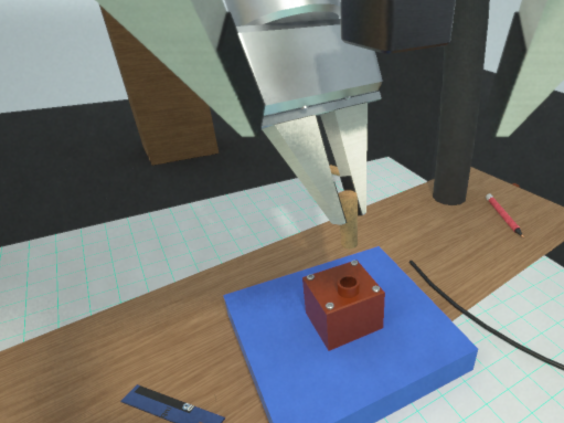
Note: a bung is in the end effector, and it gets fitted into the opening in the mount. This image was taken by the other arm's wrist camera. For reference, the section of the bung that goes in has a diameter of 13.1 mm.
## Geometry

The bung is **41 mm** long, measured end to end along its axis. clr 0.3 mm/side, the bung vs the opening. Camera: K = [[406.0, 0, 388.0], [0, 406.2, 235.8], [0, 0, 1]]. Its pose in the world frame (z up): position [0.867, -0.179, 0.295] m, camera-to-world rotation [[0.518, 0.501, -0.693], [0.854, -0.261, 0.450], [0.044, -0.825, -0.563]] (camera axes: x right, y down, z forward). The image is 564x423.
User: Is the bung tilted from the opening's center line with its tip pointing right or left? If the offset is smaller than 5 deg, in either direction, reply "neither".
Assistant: neither
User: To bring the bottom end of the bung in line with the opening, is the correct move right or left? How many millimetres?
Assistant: Left, 1.3 mm
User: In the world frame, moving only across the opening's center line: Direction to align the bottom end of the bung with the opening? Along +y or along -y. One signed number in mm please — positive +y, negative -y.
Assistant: -0.6
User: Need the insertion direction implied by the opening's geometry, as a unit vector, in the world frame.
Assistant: [0.00, 0.00, -1.00]
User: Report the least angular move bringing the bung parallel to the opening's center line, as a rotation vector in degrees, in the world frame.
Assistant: [0, 3, 0]
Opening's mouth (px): (348, 282)
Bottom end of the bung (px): (349, 244)
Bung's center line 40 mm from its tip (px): (347, 195)
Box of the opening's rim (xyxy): [339, 276, 356, 287]
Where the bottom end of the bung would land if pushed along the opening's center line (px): (350, 283)
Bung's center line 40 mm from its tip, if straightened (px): (349, 197)
